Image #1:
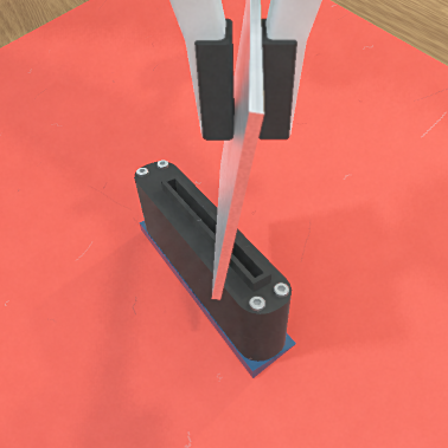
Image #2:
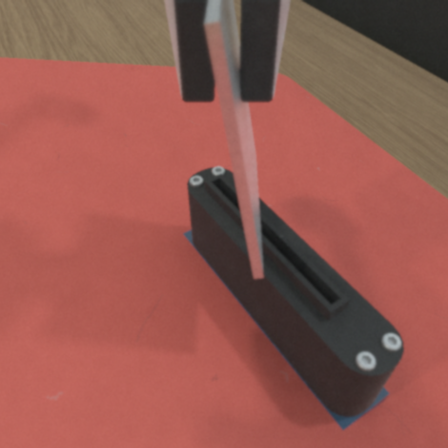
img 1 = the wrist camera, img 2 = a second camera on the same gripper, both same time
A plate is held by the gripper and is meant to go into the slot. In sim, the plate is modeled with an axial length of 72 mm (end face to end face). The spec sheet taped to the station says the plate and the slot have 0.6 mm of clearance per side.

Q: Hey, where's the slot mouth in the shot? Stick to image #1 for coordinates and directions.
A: [210, 222]

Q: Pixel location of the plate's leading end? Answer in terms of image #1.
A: [220, 224]

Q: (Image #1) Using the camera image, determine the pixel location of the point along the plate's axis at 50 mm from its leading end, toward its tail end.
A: [241, 109]

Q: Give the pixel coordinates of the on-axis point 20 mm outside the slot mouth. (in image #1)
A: [206, 181]

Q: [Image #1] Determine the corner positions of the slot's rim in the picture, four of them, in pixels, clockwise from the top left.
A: [166, 181], [174, 178], [264, 273], [254, 278]

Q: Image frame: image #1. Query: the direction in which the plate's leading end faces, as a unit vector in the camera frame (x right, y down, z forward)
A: [-0.16, 0.58, 0.80]

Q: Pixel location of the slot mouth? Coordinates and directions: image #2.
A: [268, 233]

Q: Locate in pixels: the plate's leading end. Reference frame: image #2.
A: [255, 207]

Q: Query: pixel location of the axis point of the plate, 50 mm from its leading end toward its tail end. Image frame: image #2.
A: [232, 67]

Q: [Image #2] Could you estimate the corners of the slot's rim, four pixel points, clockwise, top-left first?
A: [211, 181], [220, 177], [341, 298], [331, 304]

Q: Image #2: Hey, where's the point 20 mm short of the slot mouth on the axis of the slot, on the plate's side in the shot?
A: [272, 190]

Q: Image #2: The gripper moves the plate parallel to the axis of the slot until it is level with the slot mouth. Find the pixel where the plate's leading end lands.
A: [254, 218]

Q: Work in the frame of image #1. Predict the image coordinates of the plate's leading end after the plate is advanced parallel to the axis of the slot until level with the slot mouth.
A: [221, 234]

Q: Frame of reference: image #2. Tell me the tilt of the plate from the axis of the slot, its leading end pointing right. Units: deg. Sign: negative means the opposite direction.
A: 10

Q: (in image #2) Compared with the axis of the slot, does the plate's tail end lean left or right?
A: Left

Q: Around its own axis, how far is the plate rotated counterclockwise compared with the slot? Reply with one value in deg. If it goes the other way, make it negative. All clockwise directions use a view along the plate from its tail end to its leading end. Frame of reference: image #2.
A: -34

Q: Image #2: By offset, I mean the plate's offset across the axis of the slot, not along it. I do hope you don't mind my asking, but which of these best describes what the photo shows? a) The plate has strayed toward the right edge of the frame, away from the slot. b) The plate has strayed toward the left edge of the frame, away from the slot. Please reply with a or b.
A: b

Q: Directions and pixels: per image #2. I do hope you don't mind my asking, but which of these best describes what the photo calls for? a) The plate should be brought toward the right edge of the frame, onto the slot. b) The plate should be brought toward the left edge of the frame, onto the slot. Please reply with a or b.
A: a

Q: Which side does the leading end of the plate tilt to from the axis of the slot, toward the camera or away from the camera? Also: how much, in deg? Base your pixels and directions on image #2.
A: Toward, 5°

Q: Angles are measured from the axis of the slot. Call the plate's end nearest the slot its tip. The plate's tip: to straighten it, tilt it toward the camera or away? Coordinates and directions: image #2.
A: Away, by 5°.

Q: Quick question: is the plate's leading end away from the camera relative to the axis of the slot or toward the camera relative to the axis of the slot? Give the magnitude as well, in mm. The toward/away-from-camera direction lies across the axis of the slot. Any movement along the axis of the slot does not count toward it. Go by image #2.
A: Away, 6.5 mm

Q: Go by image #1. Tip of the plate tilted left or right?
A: Left

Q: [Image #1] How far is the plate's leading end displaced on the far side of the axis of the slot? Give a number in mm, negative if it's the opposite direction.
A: -7.5

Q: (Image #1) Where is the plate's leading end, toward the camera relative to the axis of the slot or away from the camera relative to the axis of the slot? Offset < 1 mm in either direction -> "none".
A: Toward
